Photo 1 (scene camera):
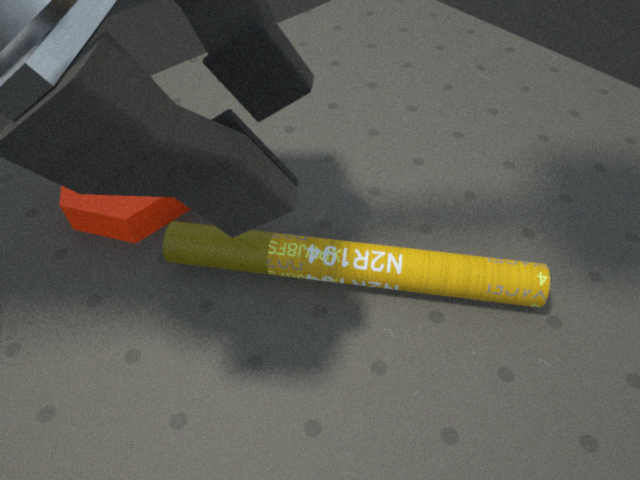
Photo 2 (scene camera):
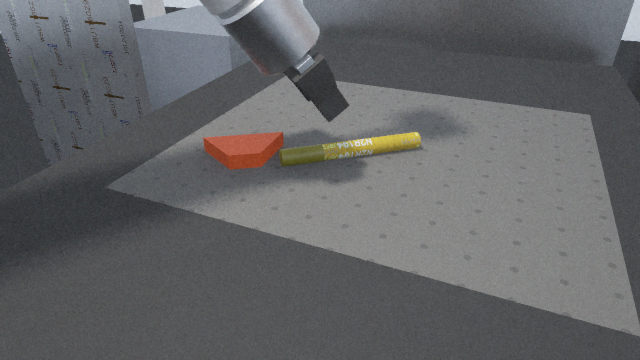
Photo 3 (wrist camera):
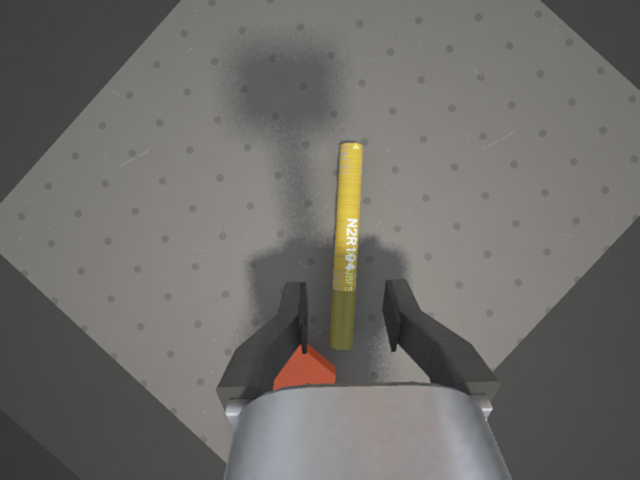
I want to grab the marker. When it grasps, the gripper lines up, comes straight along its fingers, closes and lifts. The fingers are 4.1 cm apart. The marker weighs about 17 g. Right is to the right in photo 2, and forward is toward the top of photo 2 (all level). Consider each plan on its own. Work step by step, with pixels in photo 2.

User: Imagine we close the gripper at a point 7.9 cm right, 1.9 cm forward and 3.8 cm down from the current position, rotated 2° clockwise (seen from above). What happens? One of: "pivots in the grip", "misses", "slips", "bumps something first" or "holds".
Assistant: Open fingertips: (396, 123) and (415, 139)
Their height above the table: 2.0 cm
Way in: clear.
The fingers overlap it by 0.3 cm from their tips.
They meet a corner or a slope.
That's too steep for friction to hold.
Answer: slips

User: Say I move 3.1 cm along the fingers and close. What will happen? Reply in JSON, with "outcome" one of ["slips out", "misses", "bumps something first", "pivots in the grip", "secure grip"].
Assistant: Open fingertips: (335, 116) and (352, 133)
Their height above the table: 3.3 cm
Way in: clear.
Between the pads: nothing. They close 1.3 cm short of it.
Answer: {"outcome": "misses"}

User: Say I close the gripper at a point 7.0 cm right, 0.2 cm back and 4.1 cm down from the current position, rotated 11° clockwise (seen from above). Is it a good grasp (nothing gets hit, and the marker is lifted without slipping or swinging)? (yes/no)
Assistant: Open fingertips: (393, 133) and (407, 152)
Their height above the table: 1.8 cm
Way in: a finger hits the marker at (381, 136).
Answer: no

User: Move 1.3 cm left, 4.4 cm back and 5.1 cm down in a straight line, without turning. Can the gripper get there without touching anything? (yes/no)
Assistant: Path of the gripper's tip: (326, 101) to (311, 174)
Height above the table: 5.8 cm to 0.7 cm
After 4.8 cm, a finger hits the marker at (297, 148).
Answer: no

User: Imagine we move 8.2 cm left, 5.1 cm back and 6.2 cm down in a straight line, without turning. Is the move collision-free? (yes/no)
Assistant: Path of the gripper's tip: (326, 101) to (232, 189)
Height above the table: 5.8 cm to -0.4 cm
After 6.9 cm, a finger hits the trapezoidal block at (253, 147).
Answer: no

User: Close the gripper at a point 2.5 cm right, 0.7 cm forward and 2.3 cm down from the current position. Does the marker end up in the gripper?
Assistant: Open fingertips: (343, 114) and (361, 130)
Their height above the table: 3.5 cm
Way in: clear.
Between the pads: nothing. They close 1.5 cm short of it.
Answer: No.

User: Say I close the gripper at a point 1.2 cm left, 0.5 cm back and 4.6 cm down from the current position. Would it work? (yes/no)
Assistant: Open fingertips: (305, 141) and (320, 159)
Their height above the table: 1.2 cm
Way in: clear.
The fingers overlap it by 1.3 cm from their tips.
Width at the pads: 1.6 cm
Once gripped, the pads press on it about 5° from head-on.
Weight: about 17 g
Center of mass: (351, 148)
The pads can hold that.
Answer: yes

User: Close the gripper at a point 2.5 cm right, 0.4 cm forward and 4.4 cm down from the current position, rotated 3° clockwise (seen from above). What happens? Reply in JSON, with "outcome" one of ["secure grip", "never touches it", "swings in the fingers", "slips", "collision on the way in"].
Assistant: Open fingertips: (344, 134) and (359, 152)
Their height above the table: 1.4 cm
Way in: clear.
The fingers overlap it by 1.0 cm from their tips.
Width at the pads: 1.5 cm
Once gripped, the pads press on it head-on.
Weight: about 17 g
Center of mass: (351, 148)
The pads can hold that.
Answer: {"outcome": "secure grip"}
